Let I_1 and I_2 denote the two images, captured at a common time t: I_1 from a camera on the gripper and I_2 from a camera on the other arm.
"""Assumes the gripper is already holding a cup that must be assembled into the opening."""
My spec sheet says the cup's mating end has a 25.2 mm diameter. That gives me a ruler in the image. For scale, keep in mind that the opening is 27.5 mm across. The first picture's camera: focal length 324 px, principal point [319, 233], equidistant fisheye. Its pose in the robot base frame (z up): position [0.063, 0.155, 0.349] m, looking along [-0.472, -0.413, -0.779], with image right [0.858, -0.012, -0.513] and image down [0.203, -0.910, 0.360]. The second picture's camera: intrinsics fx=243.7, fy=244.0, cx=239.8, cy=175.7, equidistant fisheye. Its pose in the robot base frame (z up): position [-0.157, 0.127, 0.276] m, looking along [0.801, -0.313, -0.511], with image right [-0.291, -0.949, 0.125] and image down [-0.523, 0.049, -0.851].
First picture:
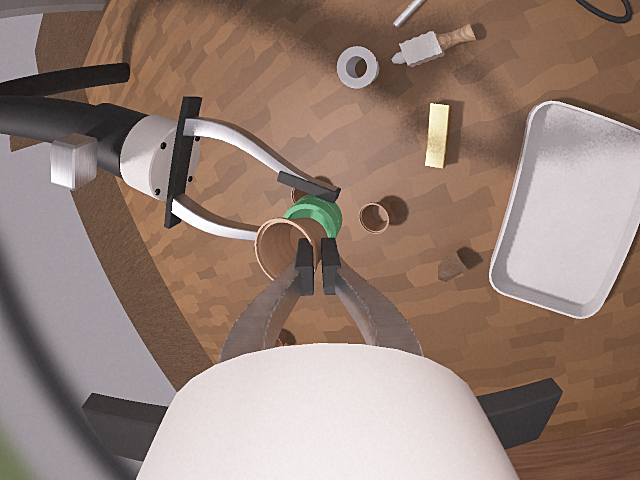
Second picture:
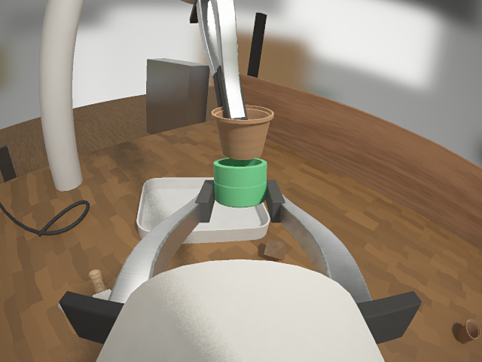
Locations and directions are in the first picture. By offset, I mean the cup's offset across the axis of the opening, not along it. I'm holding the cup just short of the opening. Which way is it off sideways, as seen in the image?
Right.
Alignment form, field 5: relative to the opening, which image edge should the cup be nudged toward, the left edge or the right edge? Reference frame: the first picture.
Left edge
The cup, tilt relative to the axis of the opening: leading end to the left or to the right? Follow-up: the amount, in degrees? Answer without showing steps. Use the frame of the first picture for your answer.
14° right
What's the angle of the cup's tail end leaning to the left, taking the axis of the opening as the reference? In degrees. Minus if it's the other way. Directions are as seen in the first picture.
14
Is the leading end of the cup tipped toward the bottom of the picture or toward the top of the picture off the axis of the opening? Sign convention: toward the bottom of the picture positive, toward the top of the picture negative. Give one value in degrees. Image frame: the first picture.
4
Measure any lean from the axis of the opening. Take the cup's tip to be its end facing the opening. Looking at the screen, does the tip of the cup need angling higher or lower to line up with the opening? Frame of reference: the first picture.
Higher
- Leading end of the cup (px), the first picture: [308, 239]
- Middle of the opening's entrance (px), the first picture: [307, 231]
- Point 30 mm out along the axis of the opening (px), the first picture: [291, 253]
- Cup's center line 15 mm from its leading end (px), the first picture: [294, 247]
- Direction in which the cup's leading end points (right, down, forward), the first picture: [0.46, -0.28, 0.85]
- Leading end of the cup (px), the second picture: [242, 151]
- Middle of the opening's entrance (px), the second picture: [240, 161]
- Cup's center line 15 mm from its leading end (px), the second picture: [242, 128]
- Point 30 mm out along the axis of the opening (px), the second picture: [239, 113]
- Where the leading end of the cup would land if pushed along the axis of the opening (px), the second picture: [242, 161]
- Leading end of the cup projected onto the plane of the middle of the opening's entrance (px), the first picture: [311, 235]
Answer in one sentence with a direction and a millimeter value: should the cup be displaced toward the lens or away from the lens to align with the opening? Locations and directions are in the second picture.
It should be displaced 3 mm toward the lens.
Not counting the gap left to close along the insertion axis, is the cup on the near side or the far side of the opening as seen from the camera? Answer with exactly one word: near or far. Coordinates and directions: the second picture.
far
